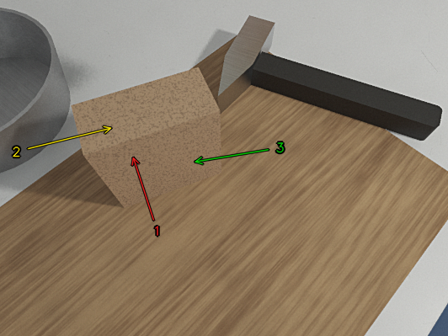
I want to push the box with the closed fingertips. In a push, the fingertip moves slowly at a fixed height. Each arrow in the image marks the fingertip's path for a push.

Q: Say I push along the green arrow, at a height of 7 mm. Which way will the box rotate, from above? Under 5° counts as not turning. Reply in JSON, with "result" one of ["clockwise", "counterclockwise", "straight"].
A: {"result": "straight"}
